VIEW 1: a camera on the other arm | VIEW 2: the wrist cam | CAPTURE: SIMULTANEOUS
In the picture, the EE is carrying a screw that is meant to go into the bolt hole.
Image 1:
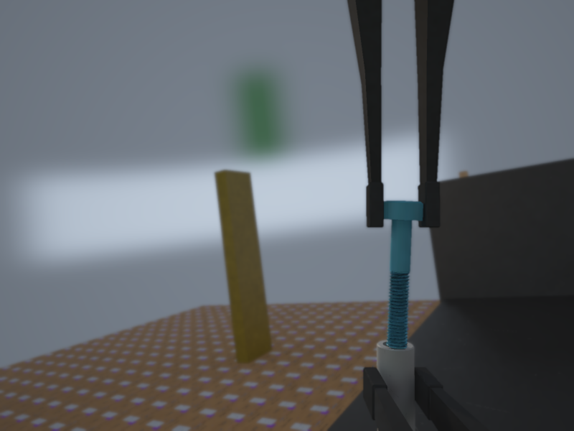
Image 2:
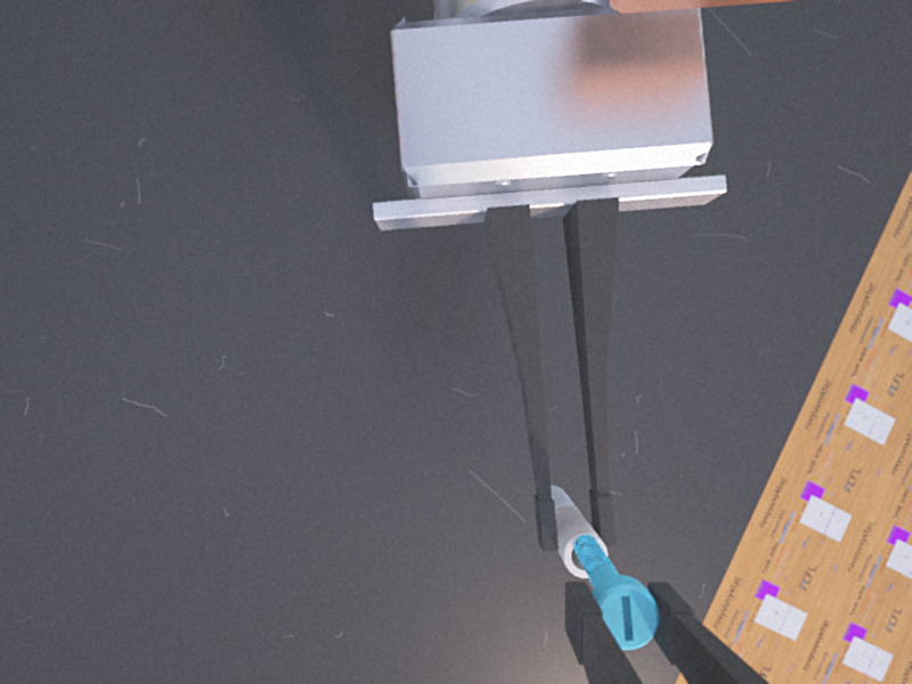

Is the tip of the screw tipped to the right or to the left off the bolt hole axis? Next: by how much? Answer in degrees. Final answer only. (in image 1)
Left, 3°

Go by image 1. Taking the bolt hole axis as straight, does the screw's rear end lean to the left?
No

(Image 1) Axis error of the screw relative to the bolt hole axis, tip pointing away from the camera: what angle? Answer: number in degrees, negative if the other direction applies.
1

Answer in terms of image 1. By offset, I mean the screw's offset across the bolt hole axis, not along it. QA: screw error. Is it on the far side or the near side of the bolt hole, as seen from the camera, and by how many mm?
Near side, 3 mm

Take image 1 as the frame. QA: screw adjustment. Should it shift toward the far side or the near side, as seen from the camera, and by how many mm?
Far side, 3 mm
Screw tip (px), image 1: [396, 346]
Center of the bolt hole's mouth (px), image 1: [395, 344]
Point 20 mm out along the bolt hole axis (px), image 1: [394, 293]
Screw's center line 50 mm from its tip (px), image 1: [401, 215]
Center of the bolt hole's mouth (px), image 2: [585, 556]
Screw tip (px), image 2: [586, 546]
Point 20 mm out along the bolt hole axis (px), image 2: [600, 579]
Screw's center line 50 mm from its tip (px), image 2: [622, 608]
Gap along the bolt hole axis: 0 mm
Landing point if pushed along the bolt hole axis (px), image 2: [585, 545]
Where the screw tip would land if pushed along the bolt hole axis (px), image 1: [396, 346]
